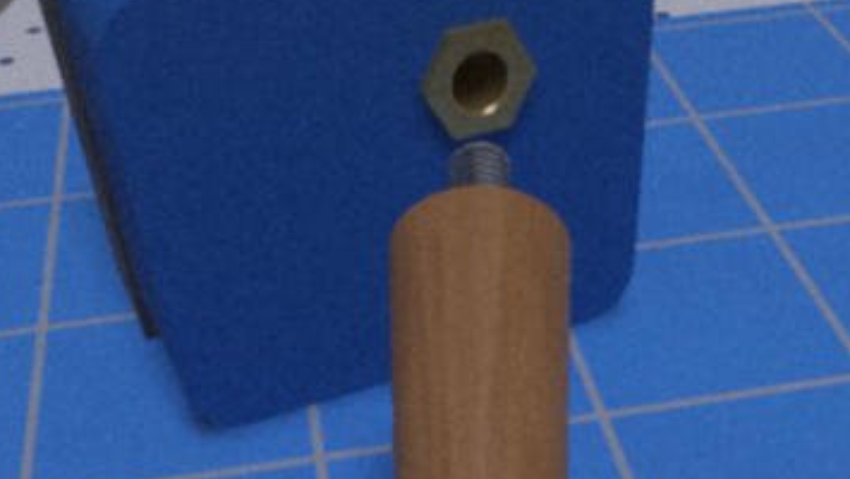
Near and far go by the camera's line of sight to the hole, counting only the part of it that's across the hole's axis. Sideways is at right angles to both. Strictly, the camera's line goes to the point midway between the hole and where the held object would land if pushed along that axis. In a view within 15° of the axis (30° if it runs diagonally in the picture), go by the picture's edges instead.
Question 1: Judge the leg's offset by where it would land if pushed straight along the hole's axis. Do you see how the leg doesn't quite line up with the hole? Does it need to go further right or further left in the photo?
It needs to go further right.
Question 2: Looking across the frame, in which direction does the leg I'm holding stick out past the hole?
To the left.
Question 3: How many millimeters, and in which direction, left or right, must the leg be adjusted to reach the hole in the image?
9.4 mm, right
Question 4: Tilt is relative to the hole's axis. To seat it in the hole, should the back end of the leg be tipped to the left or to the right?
right
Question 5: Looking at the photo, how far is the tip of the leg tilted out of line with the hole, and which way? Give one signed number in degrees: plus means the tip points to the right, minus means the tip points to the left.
28°
